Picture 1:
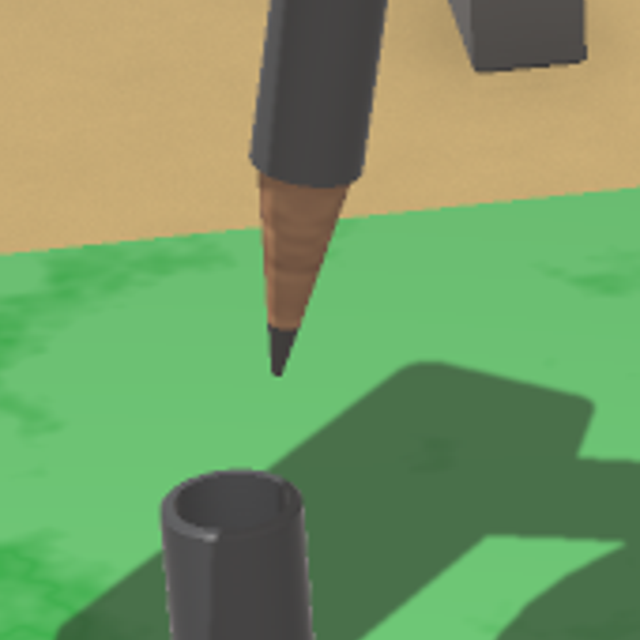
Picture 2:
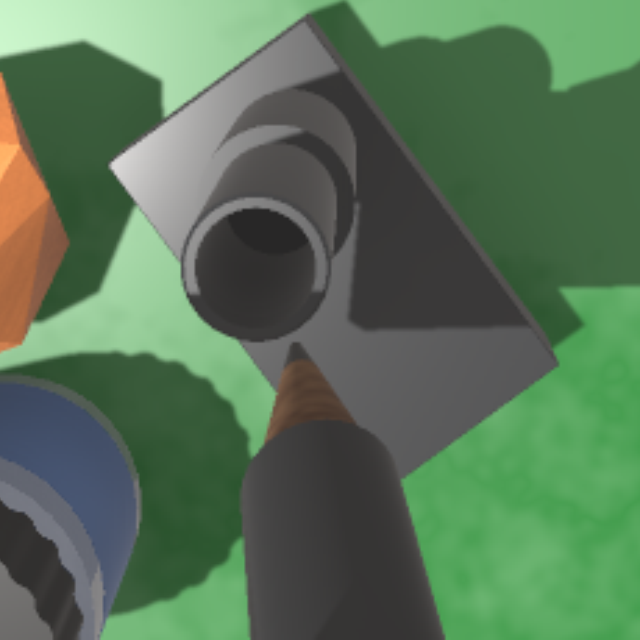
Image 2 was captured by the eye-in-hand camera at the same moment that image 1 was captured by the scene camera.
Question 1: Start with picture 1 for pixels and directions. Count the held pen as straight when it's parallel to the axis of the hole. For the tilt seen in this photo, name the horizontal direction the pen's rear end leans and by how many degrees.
Right, 11°

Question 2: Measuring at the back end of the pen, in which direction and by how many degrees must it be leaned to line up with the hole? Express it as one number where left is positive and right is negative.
+11°

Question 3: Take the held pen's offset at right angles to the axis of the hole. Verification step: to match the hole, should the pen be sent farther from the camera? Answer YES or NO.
NO

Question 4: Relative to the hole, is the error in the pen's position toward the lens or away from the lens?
Away from the lens

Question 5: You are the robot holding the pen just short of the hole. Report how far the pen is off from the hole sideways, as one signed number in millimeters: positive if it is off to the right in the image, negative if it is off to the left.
+5.2 mm
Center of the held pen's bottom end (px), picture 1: [276, 373]
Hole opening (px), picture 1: [231, 501]
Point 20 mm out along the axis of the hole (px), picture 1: [215, 310]
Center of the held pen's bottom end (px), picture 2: [295, 347]
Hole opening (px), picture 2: [255, 268]
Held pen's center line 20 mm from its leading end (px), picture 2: [319, 482]
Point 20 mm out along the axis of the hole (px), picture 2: [234, 334]
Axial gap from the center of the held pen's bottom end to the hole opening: 12.4 mm
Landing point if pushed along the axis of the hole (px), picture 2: [302, 305]
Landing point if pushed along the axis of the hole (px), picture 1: [285, 490]
